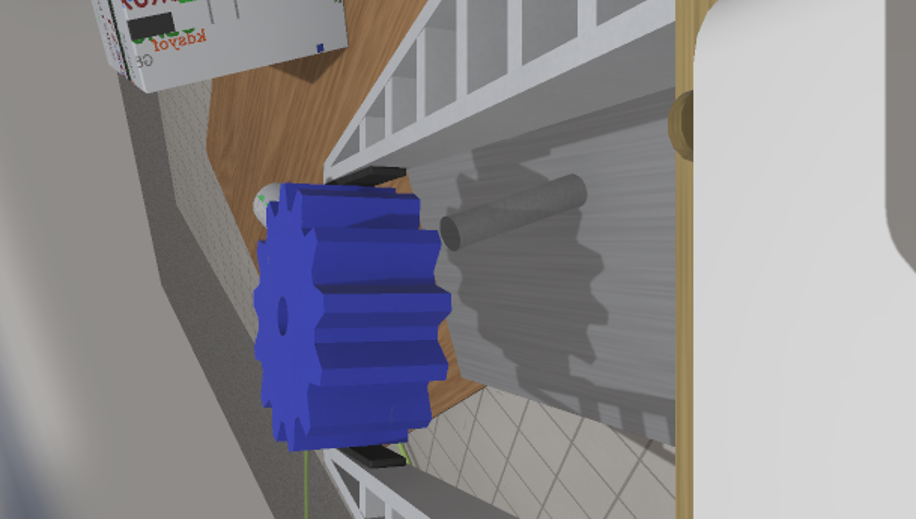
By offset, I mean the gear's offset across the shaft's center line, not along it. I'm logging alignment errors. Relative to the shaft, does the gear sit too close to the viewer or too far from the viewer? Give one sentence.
It sits too far from the viewer.
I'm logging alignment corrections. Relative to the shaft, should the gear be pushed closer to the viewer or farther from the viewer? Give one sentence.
It should be pushed closer to the viewer.
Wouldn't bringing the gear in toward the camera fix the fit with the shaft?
Yes
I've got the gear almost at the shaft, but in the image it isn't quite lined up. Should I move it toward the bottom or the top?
top
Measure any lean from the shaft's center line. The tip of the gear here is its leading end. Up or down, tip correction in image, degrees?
Up 18°
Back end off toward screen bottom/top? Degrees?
Toward screen top, 18°
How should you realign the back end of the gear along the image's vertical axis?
Tilt it down
